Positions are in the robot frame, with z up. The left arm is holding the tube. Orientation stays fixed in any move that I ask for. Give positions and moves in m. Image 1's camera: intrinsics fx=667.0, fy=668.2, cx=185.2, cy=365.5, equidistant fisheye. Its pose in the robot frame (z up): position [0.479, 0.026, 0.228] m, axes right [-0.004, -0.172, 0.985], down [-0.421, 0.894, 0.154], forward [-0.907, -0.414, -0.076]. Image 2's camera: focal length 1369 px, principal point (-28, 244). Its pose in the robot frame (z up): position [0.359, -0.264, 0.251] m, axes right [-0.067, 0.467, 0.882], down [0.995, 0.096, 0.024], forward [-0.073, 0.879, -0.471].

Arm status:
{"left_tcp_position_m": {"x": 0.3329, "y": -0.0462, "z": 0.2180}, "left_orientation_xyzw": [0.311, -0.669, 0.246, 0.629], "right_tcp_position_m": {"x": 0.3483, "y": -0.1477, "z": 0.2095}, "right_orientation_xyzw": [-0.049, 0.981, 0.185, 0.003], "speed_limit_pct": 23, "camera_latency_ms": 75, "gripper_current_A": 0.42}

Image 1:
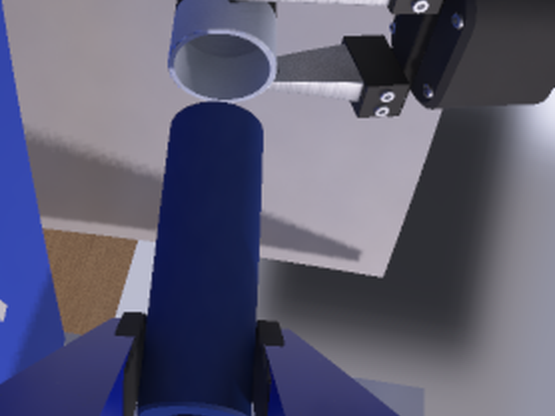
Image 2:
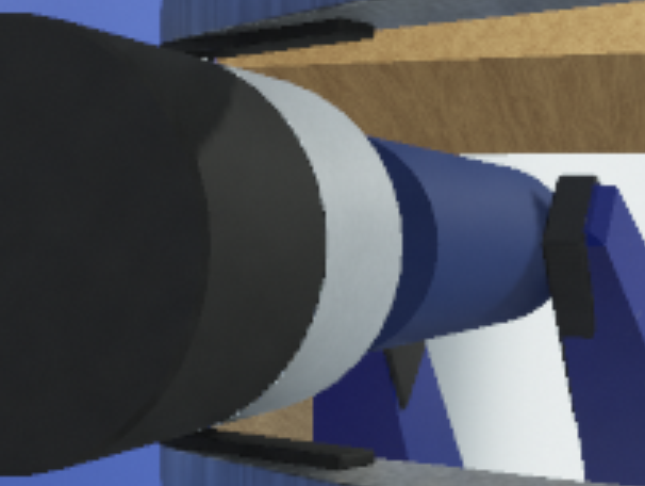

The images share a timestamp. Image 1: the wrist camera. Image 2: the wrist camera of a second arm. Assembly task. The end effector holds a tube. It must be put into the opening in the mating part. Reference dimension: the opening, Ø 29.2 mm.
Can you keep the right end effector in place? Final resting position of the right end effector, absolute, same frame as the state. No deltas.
{"x": 0.3483, "y": -0.1477, "z": 0.2095}
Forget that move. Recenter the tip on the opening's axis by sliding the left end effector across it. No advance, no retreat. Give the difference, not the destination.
{"x": 0.0000, "y": 0.0000, "z": 0.0002}
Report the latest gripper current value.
0.42 A
